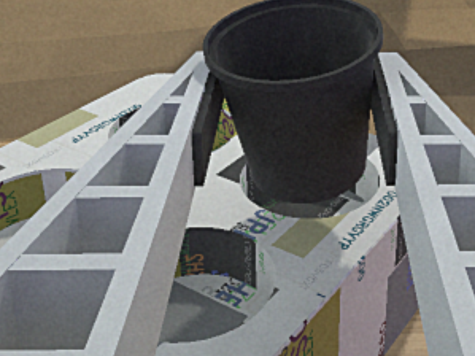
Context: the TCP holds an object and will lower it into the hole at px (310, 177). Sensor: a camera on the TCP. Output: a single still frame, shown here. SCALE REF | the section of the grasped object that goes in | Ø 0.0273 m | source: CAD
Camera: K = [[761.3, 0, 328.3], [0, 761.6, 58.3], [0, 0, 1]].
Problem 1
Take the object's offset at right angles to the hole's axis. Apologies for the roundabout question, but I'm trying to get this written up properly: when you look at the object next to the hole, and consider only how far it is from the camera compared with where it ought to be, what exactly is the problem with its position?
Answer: It's too close to the camera
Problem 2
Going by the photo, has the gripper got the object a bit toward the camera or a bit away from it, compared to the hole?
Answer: A bit toward the camera, 18 mm.
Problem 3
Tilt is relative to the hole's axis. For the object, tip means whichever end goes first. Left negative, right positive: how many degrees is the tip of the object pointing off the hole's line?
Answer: 6°
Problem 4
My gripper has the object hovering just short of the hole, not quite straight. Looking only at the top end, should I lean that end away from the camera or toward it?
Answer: Away from the camera.
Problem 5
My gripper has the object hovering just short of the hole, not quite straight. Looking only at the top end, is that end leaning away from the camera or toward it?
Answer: Toward the camera.
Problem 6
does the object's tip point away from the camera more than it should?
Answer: yes
